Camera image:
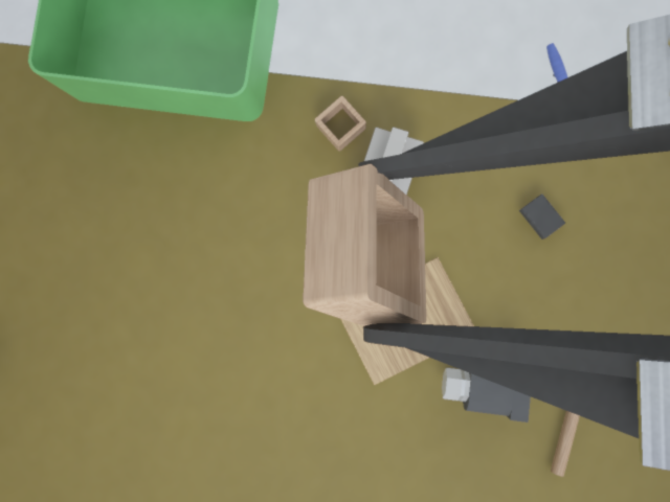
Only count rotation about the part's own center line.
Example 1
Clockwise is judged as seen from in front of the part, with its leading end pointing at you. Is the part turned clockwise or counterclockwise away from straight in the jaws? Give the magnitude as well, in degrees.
counterclockwise, 17°
